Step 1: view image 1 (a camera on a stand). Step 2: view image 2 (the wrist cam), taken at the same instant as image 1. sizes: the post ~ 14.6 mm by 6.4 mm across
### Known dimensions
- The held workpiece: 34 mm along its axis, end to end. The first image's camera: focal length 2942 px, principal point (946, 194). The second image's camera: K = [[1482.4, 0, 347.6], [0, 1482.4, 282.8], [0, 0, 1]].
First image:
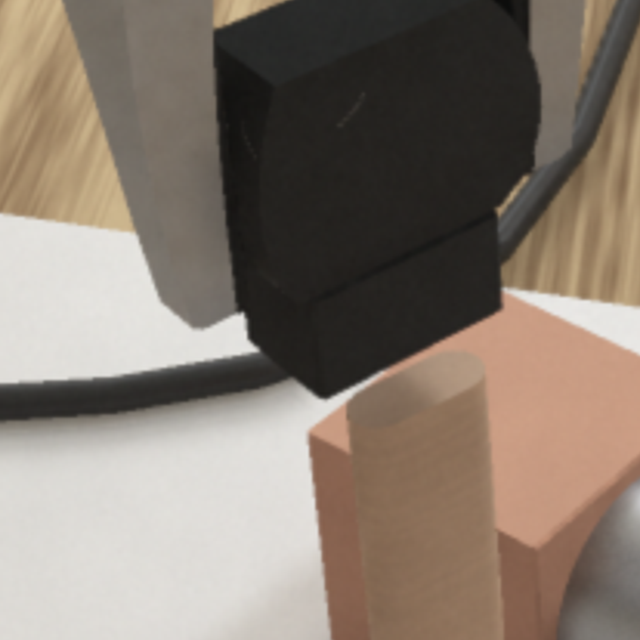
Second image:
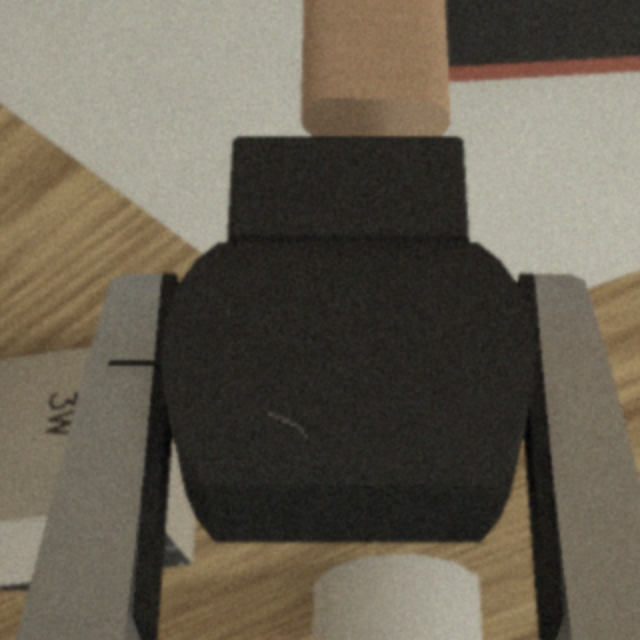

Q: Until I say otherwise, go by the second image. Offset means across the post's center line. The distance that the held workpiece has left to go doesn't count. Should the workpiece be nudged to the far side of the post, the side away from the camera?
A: Yes
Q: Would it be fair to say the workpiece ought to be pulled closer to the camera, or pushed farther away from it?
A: pushed
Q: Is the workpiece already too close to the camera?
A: Yes
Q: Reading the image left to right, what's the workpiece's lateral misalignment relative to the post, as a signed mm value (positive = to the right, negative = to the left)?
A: -2.7 mm
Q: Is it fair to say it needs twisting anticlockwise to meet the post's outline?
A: No
